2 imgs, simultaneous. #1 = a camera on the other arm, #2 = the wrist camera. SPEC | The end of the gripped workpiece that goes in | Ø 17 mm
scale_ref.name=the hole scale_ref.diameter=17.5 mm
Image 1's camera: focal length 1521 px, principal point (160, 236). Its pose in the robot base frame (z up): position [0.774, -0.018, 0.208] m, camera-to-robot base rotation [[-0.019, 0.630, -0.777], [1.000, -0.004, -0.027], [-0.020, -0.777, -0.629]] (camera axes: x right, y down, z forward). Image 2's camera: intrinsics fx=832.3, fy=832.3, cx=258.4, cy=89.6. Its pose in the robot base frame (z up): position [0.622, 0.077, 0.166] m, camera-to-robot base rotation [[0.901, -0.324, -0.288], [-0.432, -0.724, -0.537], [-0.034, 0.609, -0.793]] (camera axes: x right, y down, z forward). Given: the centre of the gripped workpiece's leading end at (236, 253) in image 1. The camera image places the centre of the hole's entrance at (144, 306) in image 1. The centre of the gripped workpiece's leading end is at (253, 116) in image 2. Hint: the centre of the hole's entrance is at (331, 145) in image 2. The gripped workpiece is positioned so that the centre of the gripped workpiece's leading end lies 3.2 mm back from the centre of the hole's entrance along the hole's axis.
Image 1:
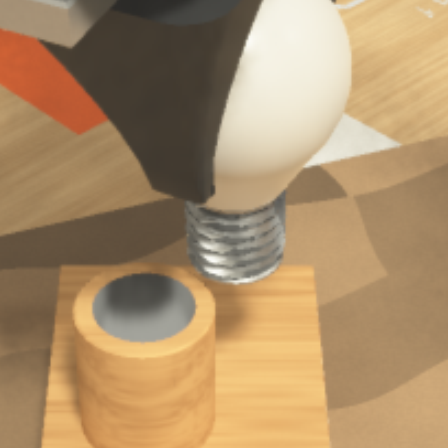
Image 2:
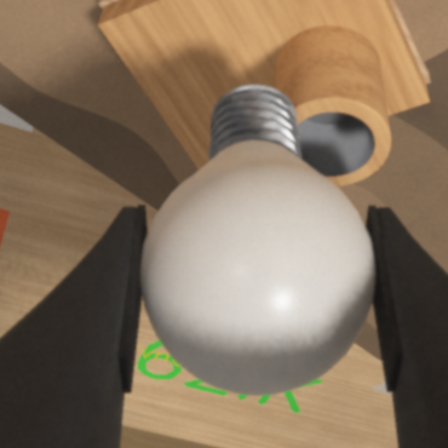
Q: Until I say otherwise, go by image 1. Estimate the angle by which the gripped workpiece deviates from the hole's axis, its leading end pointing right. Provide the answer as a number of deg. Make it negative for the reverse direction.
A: 1

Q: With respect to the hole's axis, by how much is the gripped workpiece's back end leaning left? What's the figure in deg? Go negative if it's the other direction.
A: 1

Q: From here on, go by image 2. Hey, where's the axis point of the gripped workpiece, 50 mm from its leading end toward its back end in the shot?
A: (259, 333)

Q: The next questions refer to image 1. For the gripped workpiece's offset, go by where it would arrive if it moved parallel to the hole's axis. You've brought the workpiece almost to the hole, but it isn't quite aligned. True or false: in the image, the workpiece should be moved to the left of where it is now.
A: True

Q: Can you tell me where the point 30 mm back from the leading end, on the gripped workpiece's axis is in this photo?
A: (233, 113)

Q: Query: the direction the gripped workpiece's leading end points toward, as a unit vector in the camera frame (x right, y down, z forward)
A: [0.04, 0.74, 0.67]

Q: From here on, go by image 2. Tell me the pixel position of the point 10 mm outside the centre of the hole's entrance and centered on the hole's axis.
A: (333, 179)

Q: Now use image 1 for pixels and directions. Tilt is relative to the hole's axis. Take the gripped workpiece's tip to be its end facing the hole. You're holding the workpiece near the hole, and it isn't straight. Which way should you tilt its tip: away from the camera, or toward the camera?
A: toward

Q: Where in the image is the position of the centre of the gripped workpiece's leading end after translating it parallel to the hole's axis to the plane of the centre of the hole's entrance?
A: (235, 268)

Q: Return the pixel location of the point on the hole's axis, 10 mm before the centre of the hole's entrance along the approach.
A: (142, 260)

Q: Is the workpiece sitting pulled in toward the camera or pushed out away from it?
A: Pushed out away from the camera, 9.7 mm.

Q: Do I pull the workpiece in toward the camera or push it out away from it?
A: Pull it in toward the camera, 9.7 mm.

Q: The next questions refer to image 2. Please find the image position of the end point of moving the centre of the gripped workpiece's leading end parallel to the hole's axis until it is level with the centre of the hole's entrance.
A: (254, 105)

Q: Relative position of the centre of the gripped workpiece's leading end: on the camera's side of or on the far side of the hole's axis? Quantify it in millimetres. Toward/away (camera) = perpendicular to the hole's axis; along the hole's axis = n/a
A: Camera's side, 10.2 mm
